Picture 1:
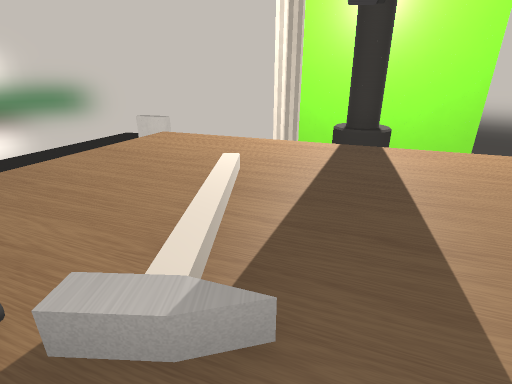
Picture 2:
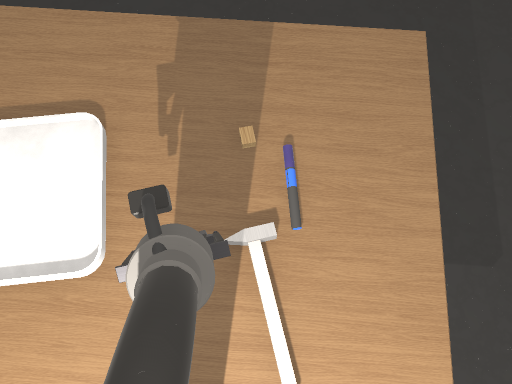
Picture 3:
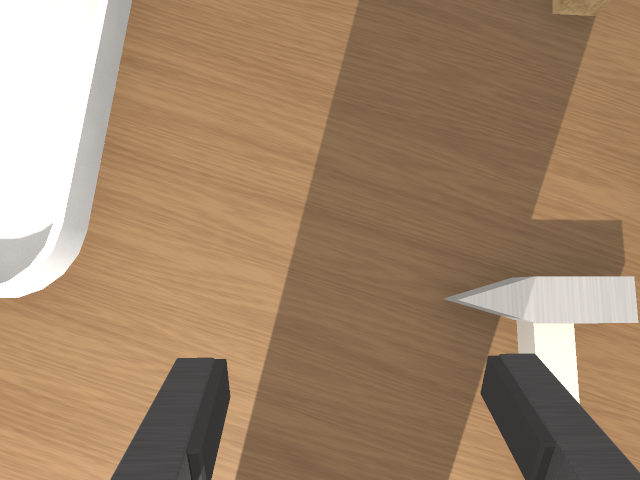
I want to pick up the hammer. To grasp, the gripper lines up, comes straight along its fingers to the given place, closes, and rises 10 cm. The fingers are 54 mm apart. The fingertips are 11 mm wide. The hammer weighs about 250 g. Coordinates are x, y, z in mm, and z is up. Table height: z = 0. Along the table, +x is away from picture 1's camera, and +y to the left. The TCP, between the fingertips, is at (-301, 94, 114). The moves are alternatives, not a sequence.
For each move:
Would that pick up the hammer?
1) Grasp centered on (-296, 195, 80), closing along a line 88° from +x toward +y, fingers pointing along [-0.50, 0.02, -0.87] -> No
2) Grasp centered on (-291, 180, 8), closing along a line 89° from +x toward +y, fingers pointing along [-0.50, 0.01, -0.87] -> Yes
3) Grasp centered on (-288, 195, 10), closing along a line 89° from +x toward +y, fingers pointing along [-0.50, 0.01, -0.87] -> Yes
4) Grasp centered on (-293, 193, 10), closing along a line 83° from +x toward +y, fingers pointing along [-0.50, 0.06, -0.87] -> Yes
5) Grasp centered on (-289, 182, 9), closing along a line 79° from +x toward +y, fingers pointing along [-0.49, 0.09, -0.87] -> Yes
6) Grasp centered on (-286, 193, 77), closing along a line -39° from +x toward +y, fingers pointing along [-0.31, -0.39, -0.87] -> No
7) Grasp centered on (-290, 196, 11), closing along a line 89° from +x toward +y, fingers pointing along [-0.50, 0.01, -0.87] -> Yes
